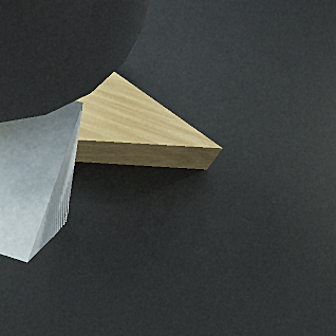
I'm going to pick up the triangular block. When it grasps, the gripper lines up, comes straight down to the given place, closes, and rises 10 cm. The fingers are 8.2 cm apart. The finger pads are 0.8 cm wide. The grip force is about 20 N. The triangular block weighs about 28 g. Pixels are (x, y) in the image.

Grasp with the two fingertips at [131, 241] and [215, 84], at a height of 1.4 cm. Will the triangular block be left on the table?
No
